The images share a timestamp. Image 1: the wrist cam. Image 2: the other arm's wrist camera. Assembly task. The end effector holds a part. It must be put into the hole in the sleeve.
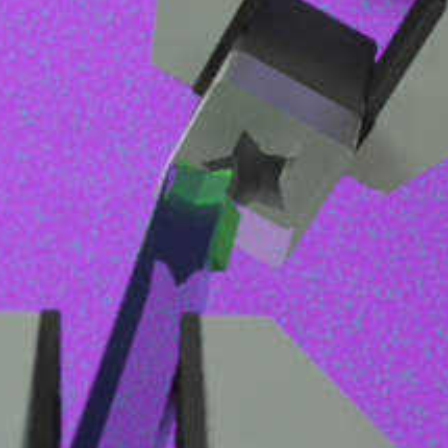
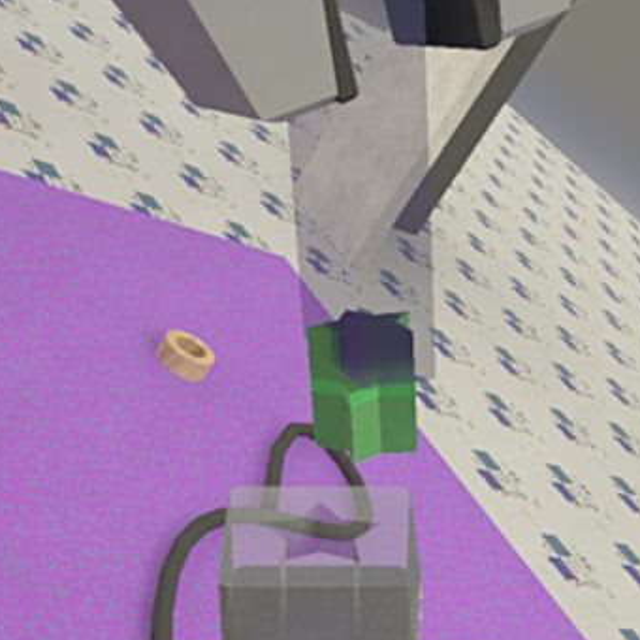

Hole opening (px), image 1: [250, 175]
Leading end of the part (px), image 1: [201, 192]
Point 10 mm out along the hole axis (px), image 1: [236, 215]
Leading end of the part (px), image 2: [370, 443]
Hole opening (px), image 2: [320, 533]
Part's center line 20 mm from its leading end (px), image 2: [358, 222]
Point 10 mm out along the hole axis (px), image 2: [320, 437]
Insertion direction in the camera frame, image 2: [0.00, 0.89, 0.46]
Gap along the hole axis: 9 mm
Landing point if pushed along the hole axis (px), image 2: [368, 534]
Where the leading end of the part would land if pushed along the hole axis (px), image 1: [217, 155]

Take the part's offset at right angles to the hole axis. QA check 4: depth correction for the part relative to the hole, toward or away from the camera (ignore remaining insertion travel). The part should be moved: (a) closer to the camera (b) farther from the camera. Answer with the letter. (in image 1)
b

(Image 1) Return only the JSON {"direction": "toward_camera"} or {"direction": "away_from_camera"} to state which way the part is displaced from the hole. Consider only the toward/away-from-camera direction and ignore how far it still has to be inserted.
{"direction": "toward_camera"}

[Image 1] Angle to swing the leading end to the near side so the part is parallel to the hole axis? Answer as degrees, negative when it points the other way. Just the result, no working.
-5

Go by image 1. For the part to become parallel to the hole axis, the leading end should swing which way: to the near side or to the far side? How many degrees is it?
5° to the far side

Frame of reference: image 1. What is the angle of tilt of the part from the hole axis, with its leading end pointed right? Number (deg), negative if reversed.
-3

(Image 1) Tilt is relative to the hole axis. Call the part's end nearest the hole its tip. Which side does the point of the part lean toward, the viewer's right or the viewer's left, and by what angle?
The viewer's left, 3°

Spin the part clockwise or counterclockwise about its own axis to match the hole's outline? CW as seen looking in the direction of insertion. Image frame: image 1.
Clockwise

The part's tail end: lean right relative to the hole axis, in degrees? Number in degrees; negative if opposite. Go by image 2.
-4

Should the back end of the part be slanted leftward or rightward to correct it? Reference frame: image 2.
It should be slanted rightward.
